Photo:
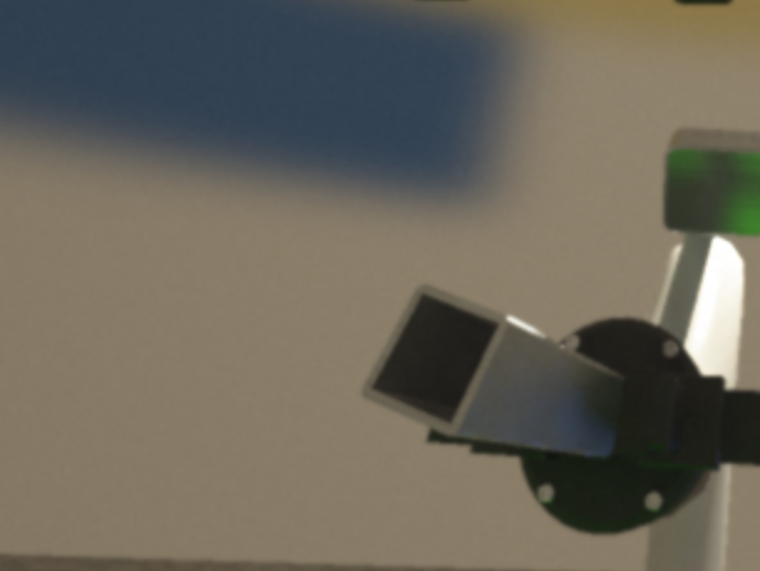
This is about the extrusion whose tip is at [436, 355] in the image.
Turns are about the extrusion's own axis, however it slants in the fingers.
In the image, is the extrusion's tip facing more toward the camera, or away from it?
toward
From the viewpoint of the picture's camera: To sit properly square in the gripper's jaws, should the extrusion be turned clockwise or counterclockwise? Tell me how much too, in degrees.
counterclockwise, 15.7 degrees
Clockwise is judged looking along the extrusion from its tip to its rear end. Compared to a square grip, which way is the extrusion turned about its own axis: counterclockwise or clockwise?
clockwise
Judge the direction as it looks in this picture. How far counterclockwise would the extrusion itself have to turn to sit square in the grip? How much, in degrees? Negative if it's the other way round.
15.7
